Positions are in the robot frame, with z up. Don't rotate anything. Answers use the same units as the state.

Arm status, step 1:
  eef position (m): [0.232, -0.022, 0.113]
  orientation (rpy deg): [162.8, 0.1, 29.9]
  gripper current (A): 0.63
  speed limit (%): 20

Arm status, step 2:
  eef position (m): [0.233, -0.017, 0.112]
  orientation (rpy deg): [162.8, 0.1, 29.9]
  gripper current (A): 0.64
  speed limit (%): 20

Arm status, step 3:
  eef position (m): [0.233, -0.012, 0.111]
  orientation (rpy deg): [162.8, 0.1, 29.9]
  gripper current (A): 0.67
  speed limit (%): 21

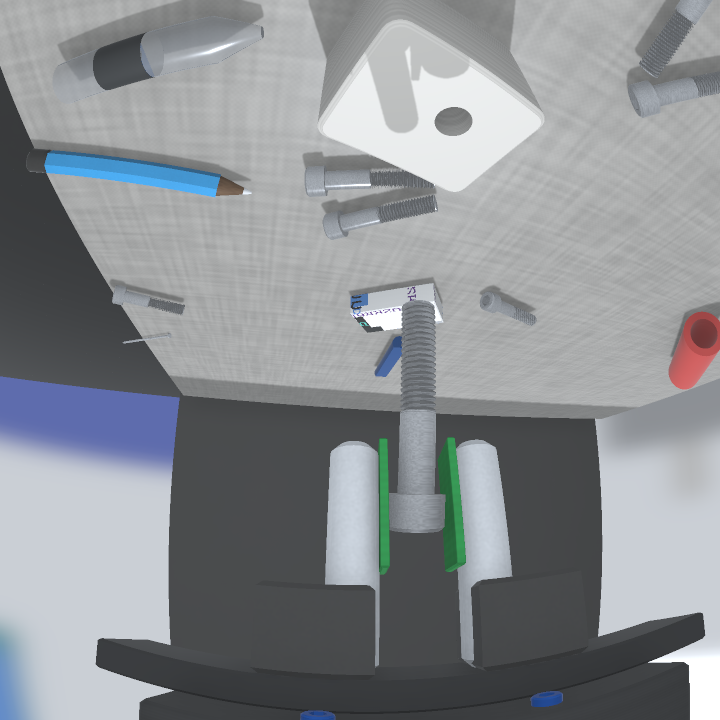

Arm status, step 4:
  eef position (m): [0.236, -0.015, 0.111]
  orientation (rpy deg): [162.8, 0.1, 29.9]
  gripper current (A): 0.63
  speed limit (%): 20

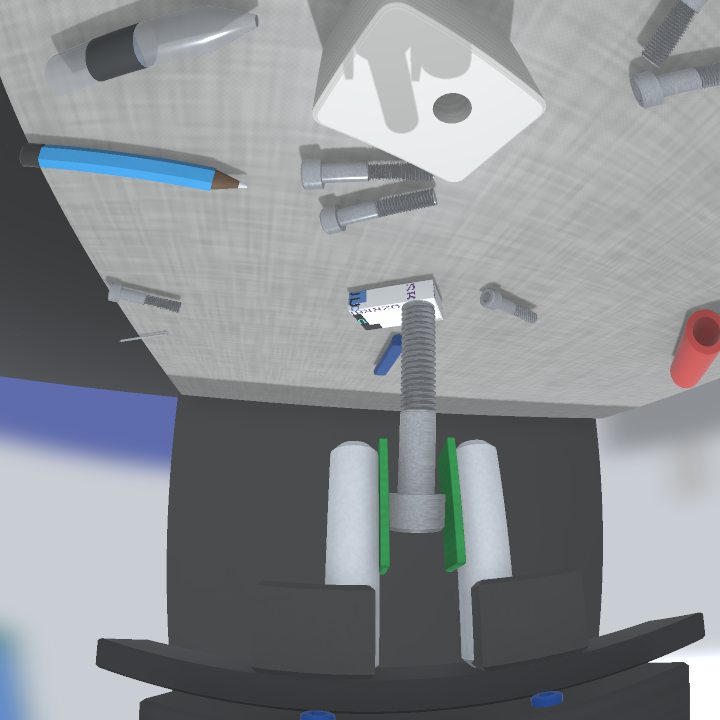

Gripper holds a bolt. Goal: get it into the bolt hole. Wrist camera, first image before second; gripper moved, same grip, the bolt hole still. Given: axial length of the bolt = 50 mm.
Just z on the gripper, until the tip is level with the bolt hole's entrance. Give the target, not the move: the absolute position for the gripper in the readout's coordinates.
[0.236, -0.015, 0.071]
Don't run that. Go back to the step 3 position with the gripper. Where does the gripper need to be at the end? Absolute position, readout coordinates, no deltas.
[0.233, -0.012, 0.111]
